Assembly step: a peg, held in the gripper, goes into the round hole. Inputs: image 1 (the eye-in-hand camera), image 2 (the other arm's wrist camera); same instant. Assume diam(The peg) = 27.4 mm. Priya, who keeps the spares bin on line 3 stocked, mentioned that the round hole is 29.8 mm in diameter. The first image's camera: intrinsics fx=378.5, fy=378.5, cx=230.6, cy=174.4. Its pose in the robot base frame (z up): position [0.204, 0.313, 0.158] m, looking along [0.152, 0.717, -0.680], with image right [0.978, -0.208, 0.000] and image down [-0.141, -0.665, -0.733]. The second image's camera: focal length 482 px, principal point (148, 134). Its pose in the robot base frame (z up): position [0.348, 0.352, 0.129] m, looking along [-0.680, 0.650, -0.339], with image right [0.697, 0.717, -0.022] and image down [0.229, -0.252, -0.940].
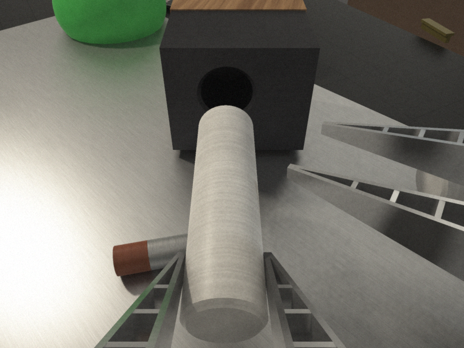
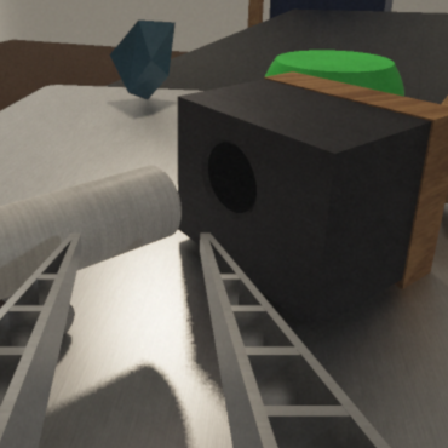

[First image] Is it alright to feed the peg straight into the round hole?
Yes. It's lined up and straight, so guide it straight in.
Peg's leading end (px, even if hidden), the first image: (225, 126)
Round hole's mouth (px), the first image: (226, 94)
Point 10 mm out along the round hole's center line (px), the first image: (226, 103)
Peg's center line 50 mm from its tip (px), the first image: (225, 198)
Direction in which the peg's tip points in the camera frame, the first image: [0.00, -0.68, 0.73]
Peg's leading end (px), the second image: (163, 199)
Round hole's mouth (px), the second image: (227, 179)
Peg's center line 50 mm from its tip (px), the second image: (34, 240)
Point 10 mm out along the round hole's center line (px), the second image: (207, 185)
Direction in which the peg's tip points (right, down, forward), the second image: [0.84, -0.20, 0.50]
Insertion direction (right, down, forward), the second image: [0.85, -0.20, 0.49]
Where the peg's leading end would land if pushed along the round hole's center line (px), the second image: (226, 178)
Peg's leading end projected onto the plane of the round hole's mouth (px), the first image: (226, 94)
